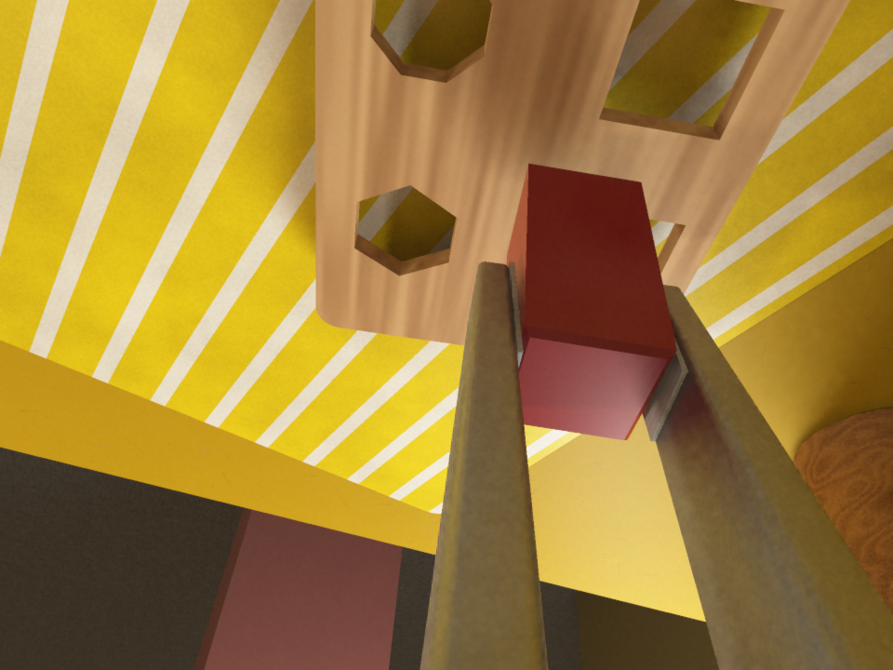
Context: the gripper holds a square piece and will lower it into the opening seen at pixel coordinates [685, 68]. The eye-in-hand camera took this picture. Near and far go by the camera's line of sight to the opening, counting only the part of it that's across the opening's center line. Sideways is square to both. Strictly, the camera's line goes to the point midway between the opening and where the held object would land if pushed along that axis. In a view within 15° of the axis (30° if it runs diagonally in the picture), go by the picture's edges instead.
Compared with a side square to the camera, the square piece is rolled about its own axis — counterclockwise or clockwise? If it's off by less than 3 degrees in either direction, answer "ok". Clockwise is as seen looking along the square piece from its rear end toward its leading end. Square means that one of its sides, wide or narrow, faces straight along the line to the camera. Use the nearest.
Clockwise
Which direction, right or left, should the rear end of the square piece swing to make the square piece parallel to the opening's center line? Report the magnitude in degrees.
Right, 2 degrees
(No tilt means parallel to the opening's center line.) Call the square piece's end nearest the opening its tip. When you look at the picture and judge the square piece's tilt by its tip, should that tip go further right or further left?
The tip should go further left.
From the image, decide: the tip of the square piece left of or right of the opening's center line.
Left
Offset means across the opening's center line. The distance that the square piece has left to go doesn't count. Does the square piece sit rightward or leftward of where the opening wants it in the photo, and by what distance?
Leftward, 32 mm
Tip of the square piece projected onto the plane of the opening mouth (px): (566, 190)
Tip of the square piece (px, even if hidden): (570, 216)
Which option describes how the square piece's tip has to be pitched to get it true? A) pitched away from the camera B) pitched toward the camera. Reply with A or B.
B
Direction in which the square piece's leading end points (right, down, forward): [0.10, -0.70, 0.71]
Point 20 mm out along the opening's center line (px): (707, 113)
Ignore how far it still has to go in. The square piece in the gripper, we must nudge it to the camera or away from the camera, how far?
To the camera, 20 mm.
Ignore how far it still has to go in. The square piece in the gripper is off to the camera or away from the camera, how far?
Away from the camera, 20 mm.
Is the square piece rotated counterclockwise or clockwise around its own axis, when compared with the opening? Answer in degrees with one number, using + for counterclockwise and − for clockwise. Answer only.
2
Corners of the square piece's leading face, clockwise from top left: (532, 166), (633, 183), (603, 262), (513, 247)
